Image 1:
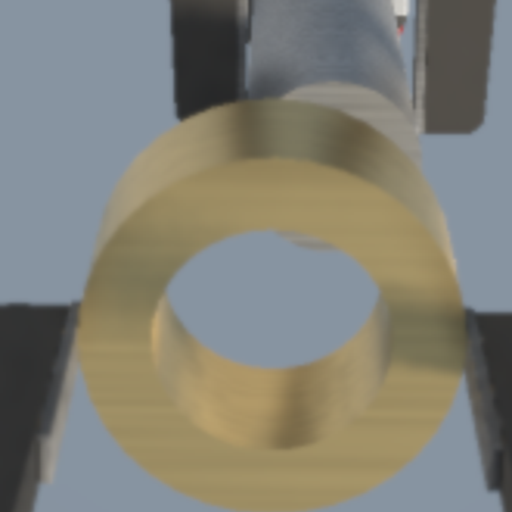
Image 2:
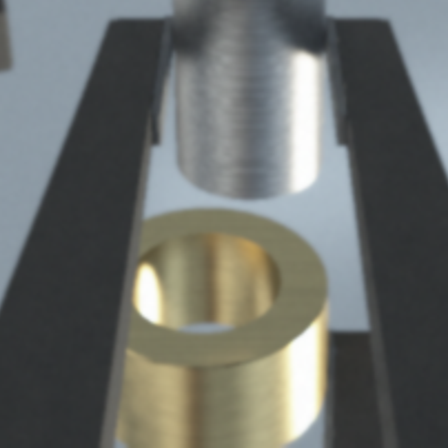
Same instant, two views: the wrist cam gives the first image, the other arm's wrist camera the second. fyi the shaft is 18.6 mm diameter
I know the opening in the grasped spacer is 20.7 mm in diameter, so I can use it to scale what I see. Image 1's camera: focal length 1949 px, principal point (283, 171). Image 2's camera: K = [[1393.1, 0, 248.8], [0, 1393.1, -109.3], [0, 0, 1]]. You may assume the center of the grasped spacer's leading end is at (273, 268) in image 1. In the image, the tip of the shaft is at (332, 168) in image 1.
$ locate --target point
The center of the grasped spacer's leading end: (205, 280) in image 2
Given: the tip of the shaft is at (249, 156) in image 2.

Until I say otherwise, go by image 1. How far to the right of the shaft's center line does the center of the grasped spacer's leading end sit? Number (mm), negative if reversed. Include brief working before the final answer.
Leading end at (273, 268), shaft at (332, 168)
Gap along the axis ≈ 21.2 mm
Pushed straight on, it lands at (274, 187)
Its miss has a component of 58.4 px to the left
Scale that way ≈ 9.67 px/mm
Offset = 58.4 / 9.67 = 6.0 mm
So: -6.0
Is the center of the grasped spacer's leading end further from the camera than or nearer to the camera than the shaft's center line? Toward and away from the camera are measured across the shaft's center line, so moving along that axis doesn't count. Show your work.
Image 1: leading end at (273, 268), shaft at (332, 168)
Image 2: leading end at (205, 280), shaft at (249, 156)
Let g be the gap along the axis, d the offset away from image 1's camera, and s the offset to the right in image 1
s ≈ -6.0 mm
In image 1 it looks 8.9 mm out along the axis: 0.34 g + 0.94 d + 0.04 s = 8.9
In image 2 it looks 16.3 mm out along the axis: 0.83 g - 0.56 d + 0.02 s = 16.3
Solving: g = 21.2 mm, d = 2.1 mm
So: Further
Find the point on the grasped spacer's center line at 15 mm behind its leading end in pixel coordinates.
(272, 336)
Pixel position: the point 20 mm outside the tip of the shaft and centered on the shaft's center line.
(337, 241)
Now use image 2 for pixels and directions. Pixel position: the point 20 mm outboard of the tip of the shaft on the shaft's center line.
(249, 284)
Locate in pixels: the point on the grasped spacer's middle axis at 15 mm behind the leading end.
(206, 367)
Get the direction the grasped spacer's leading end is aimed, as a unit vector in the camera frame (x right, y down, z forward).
[0.00, -0.92, -0.39]
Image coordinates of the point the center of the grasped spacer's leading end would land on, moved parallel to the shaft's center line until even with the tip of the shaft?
(203, 146)
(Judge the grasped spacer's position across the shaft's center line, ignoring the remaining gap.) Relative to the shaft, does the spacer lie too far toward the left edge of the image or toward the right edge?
It lies too far toward the left edge.
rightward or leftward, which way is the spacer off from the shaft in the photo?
leftward
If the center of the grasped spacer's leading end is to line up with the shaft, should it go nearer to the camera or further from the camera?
Nearer
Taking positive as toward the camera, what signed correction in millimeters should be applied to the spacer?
+2.4 mm
